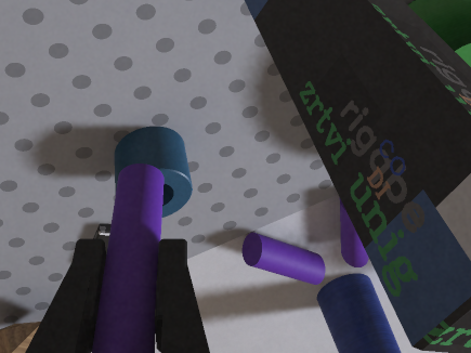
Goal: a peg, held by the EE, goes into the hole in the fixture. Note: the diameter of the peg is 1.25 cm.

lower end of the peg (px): (141, 178)
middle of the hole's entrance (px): (154, 196)
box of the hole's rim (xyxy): [135, 183, 173, 208]
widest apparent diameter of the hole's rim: 39 px
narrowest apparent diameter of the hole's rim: 25 px
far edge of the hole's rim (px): (155, 208)
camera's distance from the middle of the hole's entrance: 18.3 cm
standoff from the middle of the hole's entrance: 17.9 mm
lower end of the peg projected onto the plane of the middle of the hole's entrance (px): (136, 126)

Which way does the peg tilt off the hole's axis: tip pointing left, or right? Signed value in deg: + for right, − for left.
9.9

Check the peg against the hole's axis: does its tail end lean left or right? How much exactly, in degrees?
left, 9.9 degrees

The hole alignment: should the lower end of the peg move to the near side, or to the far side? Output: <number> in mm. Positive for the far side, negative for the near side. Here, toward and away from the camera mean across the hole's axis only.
34.7

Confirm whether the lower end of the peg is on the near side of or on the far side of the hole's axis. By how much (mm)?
near side, 34.7 mm
